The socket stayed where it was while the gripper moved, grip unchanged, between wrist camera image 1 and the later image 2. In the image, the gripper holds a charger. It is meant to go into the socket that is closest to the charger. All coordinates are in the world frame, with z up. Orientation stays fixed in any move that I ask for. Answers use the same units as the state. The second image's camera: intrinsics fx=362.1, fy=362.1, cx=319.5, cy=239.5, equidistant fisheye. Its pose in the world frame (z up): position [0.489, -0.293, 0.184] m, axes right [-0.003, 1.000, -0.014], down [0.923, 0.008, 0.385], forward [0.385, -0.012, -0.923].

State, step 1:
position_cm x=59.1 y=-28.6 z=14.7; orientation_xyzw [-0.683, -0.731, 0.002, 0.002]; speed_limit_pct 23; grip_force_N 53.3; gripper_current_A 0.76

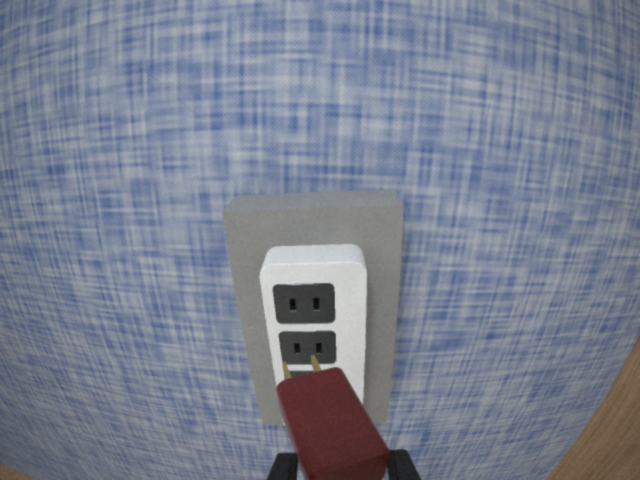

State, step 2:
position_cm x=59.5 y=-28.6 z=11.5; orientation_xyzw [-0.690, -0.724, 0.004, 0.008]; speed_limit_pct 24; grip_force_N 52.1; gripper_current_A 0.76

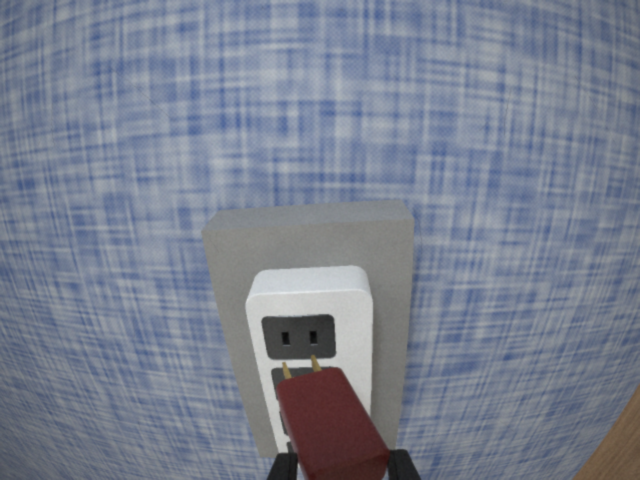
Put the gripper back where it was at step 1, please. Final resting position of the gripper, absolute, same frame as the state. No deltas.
x=59.1 y=-28.6 z=14.7
